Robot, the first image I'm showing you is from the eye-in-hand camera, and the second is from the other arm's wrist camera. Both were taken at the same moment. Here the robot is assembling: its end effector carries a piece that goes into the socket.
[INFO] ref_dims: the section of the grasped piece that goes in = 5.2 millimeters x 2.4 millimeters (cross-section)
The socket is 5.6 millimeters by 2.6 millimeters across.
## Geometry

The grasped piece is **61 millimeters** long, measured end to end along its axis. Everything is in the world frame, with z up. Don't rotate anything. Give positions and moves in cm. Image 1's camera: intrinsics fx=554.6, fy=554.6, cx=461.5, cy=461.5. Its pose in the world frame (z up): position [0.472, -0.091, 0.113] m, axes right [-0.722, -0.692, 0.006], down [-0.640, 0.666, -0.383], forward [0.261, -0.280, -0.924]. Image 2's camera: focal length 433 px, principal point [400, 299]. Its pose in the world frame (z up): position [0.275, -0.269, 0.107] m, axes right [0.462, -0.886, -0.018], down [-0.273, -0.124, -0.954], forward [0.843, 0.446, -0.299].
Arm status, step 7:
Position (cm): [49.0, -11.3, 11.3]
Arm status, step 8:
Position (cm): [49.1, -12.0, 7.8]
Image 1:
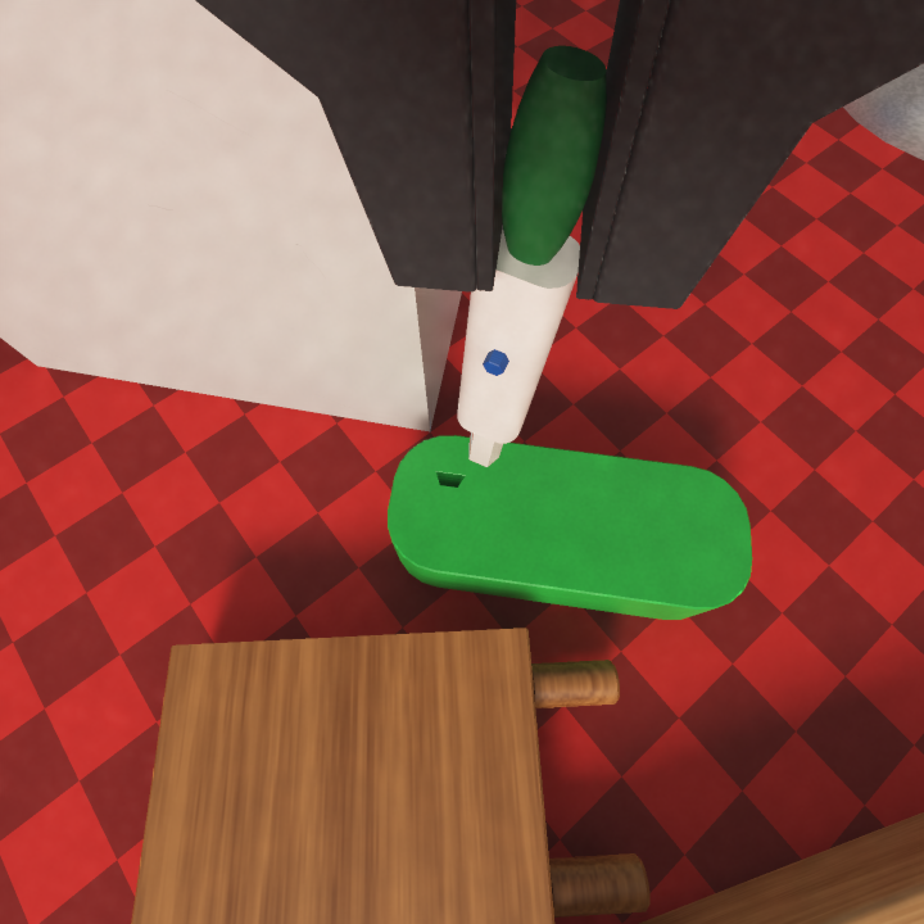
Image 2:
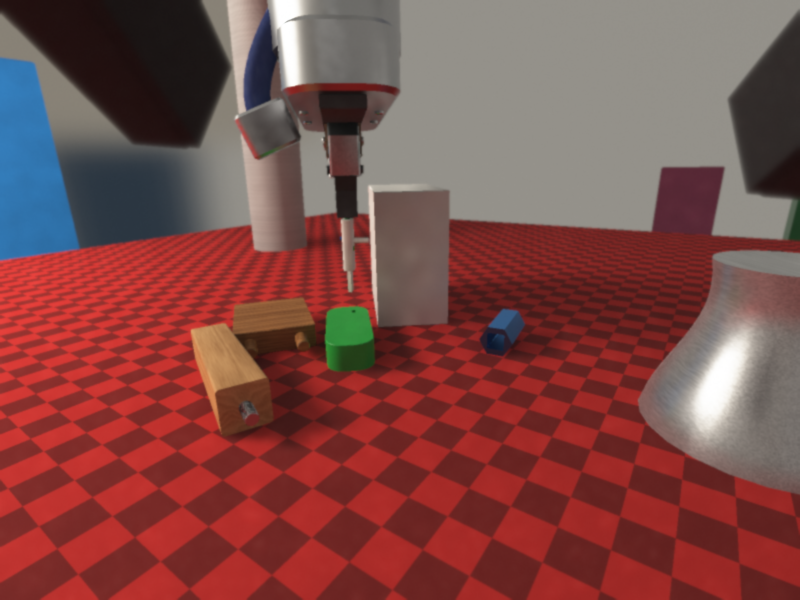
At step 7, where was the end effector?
[49.0, -11.3, 11.3]

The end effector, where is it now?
[49.1, -12.0, 7.8]
